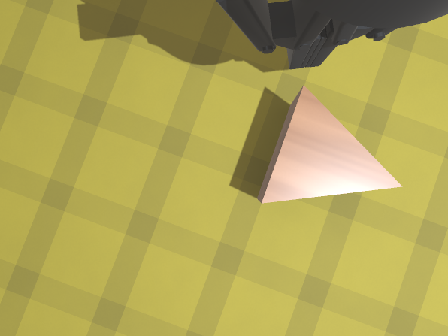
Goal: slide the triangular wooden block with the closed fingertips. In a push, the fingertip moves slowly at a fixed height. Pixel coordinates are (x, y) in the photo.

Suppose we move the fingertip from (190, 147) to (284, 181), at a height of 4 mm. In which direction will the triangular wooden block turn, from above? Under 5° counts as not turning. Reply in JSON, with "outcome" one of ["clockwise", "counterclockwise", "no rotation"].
{"outcome": "counterclockwise"}
